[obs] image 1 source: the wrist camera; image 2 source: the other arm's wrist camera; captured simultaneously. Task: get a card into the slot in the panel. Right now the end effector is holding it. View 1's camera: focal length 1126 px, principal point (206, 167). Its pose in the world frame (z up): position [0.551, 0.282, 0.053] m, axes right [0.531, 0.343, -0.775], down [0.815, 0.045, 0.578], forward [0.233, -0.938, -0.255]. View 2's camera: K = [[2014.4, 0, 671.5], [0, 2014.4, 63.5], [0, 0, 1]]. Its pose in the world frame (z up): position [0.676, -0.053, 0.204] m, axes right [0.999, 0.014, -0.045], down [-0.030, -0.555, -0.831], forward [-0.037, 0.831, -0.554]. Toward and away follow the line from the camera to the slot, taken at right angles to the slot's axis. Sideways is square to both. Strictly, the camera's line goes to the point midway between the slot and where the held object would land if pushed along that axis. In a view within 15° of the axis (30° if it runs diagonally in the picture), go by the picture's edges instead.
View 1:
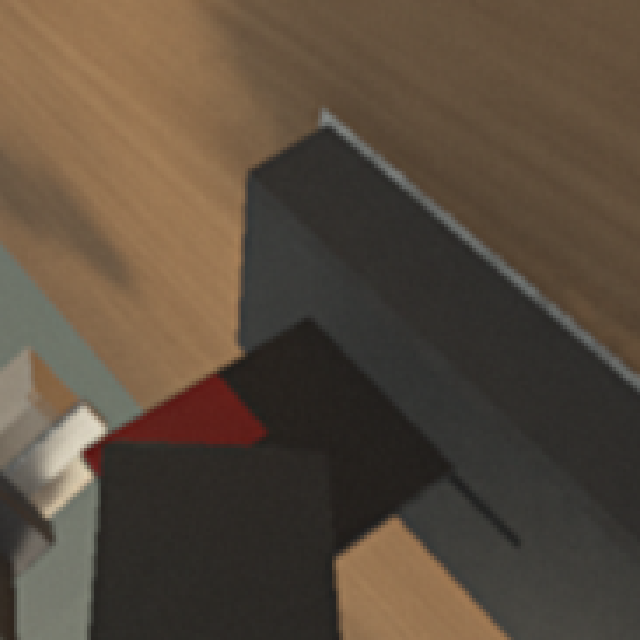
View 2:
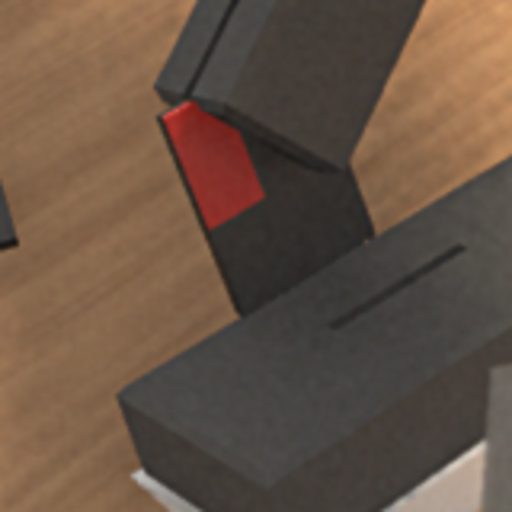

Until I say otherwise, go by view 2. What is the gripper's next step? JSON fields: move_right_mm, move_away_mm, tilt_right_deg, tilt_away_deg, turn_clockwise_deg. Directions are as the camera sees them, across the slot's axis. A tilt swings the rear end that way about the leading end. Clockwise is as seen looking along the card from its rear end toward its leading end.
{"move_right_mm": 11.8, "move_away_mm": -4.4, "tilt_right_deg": 4, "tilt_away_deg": -4, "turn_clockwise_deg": 0}
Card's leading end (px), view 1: (377, 391)
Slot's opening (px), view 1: (441, 465)
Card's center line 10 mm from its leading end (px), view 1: (311, 435)
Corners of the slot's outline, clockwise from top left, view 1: (370, 387), (522, 541), (517, 550), (367, 397)
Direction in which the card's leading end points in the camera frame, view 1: [0.80, -0.38, 0.47]
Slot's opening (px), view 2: (398, 286)
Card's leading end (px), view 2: (308, 274)
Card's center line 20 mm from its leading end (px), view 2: (261, 153)
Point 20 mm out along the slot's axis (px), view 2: (364, 165)
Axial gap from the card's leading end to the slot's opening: 4 mm
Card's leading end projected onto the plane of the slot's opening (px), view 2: (315, 296)
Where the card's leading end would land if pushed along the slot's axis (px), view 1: (401, 374)
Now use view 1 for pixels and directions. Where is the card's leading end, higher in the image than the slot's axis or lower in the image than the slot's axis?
Higher
